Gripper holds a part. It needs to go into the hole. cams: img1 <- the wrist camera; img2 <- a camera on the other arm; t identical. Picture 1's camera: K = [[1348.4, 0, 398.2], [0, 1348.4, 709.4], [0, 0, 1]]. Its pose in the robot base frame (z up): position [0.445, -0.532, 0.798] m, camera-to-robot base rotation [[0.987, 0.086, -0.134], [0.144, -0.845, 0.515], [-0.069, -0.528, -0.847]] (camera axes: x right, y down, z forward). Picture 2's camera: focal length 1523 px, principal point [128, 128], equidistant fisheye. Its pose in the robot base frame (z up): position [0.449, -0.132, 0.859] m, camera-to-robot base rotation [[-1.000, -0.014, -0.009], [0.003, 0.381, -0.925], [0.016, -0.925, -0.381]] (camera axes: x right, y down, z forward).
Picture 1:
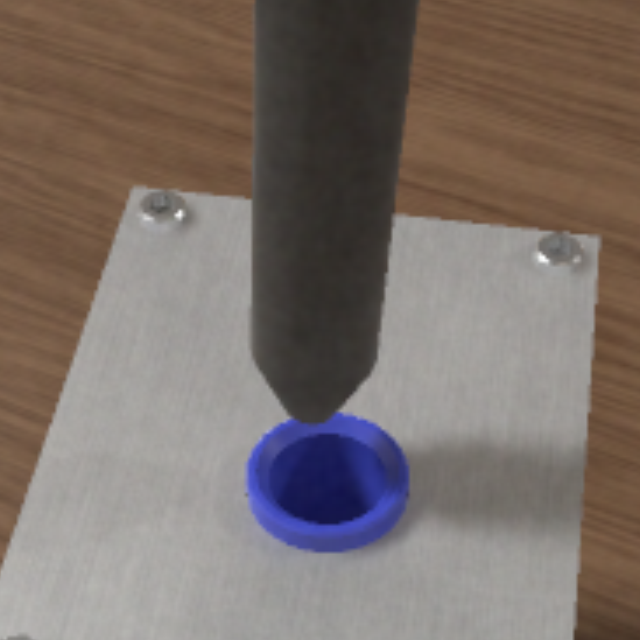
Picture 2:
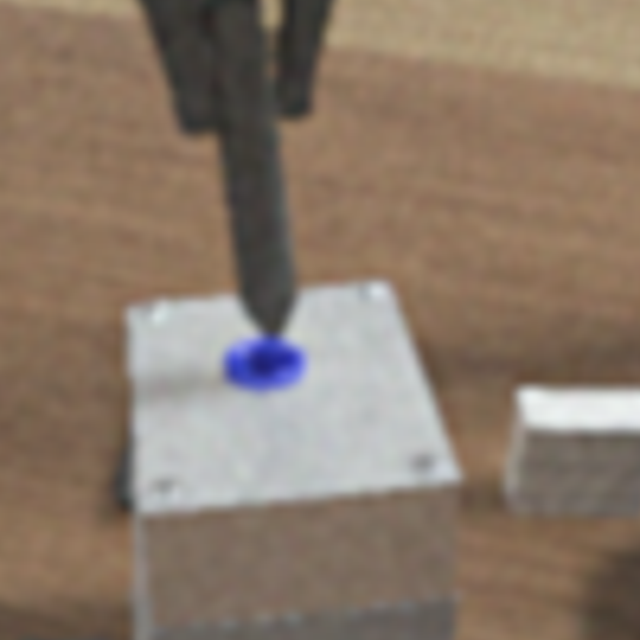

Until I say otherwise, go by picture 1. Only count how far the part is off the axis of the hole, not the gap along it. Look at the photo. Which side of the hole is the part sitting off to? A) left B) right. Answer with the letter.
A
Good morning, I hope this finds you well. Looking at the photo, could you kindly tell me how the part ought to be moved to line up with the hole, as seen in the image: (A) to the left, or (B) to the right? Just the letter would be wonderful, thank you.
B
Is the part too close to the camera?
No.
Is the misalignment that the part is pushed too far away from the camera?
Yes
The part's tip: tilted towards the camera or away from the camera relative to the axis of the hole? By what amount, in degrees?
0.7° towards
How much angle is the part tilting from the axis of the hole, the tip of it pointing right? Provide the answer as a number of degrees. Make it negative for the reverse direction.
-4.0
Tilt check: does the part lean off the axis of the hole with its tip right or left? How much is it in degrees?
4.0° left
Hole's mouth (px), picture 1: [327, 470]
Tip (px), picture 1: [310, 404]
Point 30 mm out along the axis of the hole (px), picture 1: [323, 264]
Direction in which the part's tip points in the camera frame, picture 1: [-0.10, 0.53, 0.84]
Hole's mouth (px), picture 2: [263, 357]
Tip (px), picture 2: [273, 332]
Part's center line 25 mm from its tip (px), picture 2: [260, 234]
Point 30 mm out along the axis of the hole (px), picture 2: [257, 240]
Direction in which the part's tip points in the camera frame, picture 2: [0.15, 0.90, 0.40]
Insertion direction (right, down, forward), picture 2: [0.08, 0.92, 0.38]
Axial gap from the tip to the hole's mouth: 8.0 mm
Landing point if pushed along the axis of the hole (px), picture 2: [274, 362]
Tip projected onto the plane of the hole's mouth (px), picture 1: [312, 452]
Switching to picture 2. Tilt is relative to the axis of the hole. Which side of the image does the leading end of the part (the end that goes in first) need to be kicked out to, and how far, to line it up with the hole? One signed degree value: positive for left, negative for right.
3.7°
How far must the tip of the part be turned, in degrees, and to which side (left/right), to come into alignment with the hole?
3.7 degrees, left
